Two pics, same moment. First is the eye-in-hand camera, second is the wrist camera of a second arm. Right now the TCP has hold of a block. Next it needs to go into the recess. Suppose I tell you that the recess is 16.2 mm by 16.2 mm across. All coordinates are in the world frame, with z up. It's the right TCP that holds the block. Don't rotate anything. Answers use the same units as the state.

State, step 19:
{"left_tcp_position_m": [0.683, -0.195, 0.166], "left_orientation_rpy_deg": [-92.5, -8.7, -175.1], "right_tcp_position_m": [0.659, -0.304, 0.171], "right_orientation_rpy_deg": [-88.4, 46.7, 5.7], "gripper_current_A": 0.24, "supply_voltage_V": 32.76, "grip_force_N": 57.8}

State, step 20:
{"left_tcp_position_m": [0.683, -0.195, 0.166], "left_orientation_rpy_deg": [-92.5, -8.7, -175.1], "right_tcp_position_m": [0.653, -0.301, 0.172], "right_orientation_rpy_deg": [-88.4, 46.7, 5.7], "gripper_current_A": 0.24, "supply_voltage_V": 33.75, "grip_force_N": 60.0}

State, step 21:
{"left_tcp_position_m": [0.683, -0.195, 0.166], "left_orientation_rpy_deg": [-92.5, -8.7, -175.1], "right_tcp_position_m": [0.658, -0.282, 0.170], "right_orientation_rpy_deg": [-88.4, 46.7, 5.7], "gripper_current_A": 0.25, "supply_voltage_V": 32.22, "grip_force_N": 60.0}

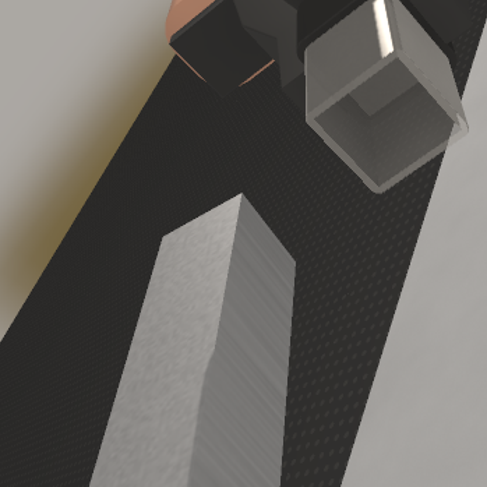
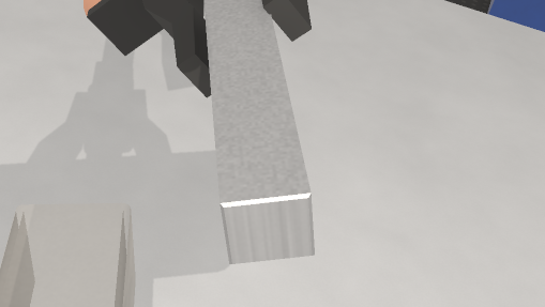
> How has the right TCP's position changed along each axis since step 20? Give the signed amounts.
[0.005, 0.019, -0.002]
